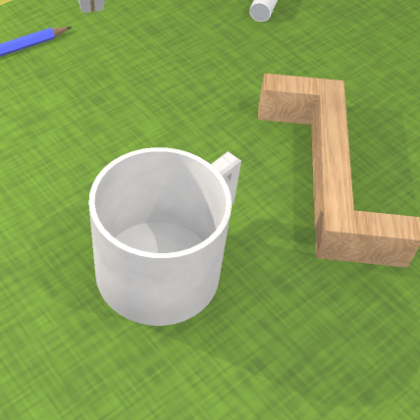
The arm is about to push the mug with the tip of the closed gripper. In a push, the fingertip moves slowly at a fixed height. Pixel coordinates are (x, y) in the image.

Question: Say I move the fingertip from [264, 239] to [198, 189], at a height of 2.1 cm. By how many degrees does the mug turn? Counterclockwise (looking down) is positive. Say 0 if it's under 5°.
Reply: 31
